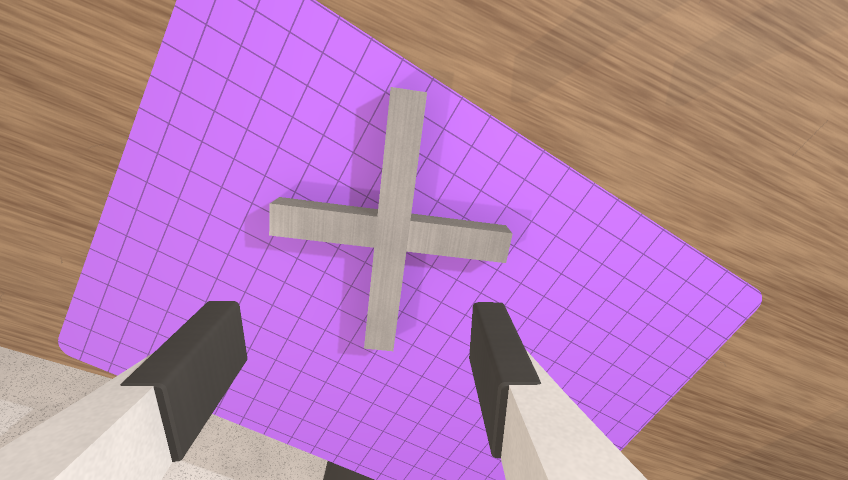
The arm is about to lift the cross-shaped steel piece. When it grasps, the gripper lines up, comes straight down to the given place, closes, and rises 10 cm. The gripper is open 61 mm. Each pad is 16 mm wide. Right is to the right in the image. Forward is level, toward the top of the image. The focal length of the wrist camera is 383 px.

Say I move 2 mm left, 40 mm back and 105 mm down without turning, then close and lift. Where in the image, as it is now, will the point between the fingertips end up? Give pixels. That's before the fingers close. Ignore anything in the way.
(383, 290)

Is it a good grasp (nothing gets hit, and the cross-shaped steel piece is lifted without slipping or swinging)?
Yes.

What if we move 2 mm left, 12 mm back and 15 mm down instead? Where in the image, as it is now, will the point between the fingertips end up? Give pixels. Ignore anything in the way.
(361, 338)

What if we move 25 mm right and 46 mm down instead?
(439, 265)

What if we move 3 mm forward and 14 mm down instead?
(364, 298)

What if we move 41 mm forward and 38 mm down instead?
(366, 161)

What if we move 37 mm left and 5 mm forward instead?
(218, 316)

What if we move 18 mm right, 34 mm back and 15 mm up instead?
(425, 473)

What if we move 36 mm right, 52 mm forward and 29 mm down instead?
(480, 126)
